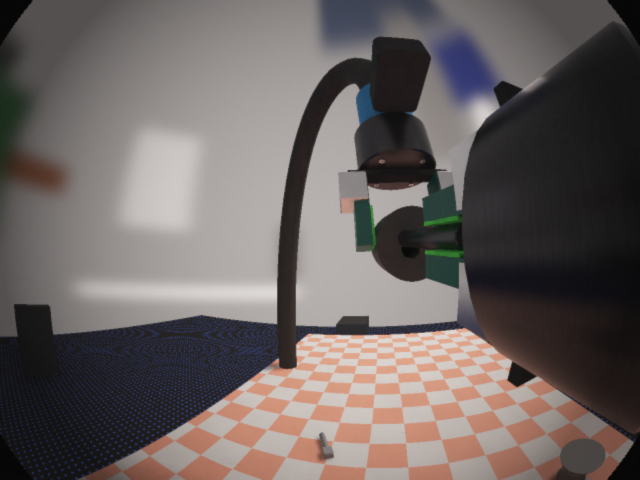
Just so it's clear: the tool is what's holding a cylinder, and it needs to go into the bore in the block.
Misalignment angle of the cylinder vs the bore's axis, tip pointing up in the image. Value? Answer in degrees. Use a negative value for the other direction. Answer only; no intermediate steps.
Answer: 0

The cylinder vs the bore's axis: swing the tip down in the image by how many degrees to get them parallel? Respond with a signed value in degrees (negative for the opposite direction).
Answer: 0

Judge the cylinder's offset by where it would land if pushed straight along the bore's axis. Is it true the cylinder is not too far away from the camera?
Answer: Yes

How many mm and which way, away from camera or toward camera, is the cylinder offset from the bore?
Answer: 4.6 mm toward the camera.

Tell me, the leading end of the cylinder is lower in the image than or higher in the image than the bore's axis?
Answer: higher

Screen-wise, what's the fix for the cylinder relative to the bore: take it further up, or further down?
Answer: Take it further down on the screen.

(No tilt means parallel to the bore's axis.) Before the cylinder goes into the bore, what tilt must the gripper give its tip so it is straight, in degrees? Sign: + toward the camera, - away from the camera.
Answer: -5°

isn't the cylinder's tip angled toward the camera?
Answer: yes
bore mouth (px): (411, 249)
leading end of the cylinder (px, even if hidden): (405, 238)
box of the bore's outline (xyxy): [402, 239, 419, 258]
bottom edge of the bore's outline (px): (410, 258)
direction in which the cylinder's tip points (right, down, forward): [0.01, 0.00, 1.00]

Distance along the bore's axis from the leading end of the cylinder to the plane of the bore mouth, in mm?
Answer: Unclear at this size: about 0 to 10 mm. A closer look would settle it.
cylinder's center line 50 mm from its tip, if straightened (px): (430, 236)
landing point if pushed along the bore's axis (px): (405, 238)
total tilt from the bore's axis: 5°
